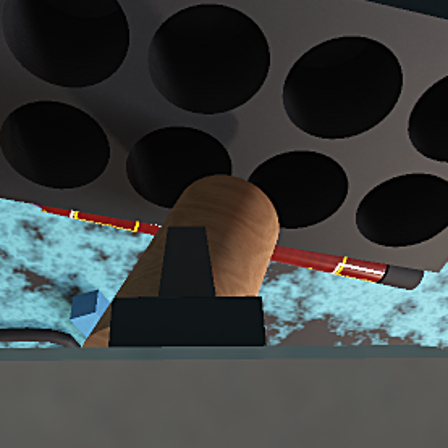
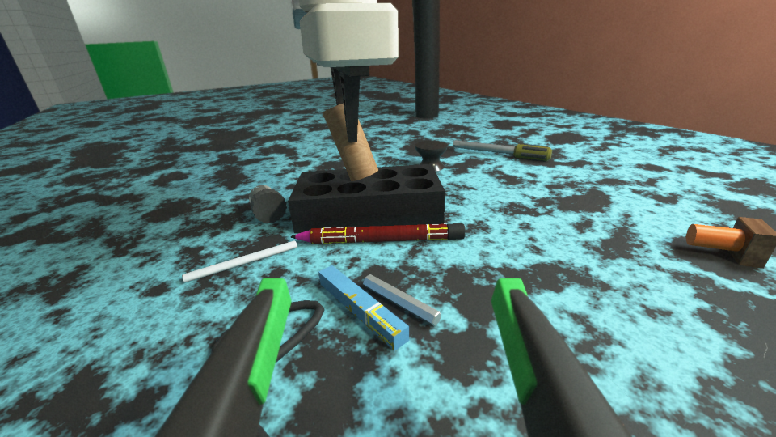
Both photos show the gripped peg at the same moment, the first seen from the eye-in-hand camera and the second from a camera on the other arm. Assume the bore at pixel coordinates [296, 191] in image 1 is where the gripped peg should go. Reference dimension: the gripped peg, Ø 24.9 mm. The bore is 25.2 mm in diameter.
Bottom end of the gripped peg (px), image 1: (226, 224)
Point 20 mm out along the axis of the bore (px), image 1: (303, 251)
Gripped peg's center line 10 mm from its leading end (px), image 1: (215, 245)
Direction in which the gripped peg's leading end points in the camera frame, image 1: [0.27, -0.55, 0.79]
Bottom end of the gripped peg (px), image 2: (364, 175)
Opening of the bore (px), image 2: (385, 185)
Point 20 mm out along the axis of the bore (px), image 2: (384, 163)
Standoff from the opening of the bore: 1.2 cm
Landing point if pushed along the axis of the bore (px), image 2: (365, 188)
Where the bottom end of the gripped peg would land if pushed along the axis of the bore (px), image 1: (225, 190)
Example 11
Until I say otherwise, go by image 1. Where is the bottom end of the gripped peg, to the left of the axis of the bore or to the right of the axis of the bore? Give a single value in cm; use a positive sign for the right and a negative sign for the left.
-1.7
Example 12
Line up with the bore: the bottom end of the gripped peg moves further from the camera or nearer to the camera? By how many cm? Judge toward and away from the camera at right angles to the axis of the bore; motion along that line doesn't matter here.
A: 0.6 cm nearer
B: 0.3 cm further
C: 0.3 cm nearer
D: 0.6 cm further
B
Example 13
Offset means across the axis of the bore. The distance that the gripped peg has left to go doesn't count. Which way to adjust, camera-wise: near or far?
Far.
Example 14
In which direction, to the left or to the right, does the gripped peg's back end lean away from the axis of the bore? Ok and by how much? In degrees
Left, 13°
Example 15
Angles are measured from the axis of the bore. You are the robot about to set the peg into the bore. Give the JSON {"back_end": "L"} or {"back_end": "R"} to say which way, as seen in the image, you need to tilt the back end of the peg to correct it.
{"back_end": "R"}
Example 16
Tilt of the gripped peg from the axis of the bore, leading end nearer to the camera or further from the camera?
Further
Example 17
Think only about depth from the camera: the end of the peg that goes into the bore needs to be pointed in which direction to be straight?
Toward the camera
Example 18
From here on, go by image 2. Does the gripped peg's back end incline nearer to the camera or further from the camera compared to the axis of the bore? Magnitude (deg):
Further, 12°
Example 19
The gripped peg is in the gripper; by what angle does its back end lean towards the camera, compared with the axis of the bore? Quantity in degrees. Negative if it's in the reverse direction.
-12
